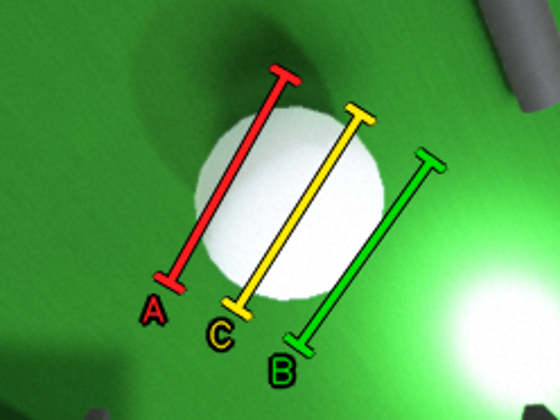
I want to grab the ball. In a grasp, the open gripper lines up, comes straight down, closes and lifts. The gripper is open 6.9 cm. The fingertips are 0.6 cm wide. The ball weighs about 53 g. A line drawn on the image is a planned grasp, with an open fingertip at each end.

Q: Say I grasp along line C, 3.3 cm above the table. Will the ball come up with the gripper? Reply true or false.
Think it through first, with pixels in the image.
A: Open fingertips: (237, 308) and (360, 114)
Way in: clear.
The fingers overlap it by 2.2 cm from their tips.
Width at the pads: 5.3 cm
Once gripped, the pads press on it about 10° from head-on.
Weight: about 53 g
Center of mass: (288, 206), 0.2 cm horizontally from the middle of where it's gripped
The pads can hold that.
Answer: true
